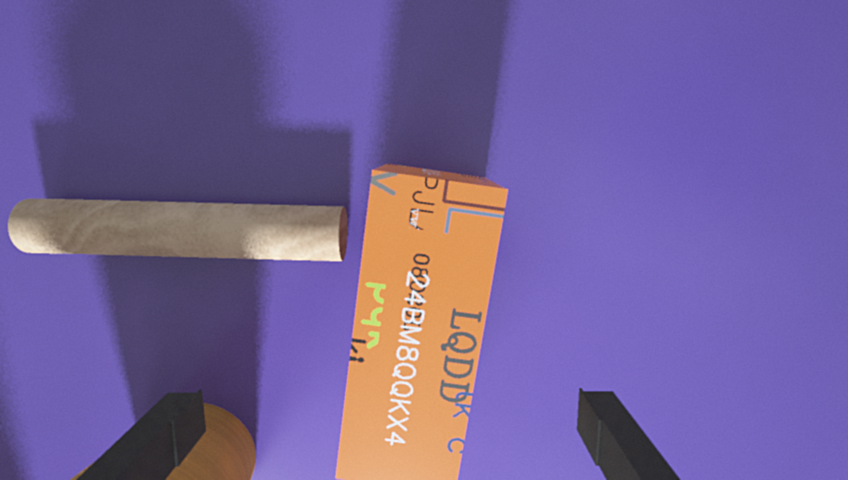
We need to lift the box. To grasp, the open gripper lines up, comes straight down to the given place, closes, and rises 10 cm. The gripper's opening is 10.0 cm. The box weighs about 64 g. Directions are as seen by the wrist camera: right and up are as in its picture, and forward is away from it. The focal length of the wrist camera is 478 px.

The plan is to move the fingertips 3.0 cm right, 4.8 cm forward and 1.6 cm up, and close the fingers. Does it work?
Yes.

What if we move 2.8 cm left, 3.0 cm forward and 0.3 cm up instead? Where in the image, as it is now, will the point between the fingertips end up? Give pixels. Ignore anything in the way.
(313, 368)

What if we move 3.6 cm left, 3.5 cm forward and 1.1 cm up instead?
(293, 339)

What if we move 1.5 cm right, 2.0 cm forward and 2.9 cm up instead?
(443, 292)

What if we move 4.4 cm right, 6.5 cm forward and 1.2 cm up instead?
(510, 322)

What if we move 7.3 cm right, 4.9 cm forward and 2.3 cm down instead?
(597, 425)

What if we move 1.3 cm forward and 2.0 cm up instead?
(393, 327)

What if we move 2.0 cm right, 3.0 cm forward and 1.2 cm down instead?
(458, 414)
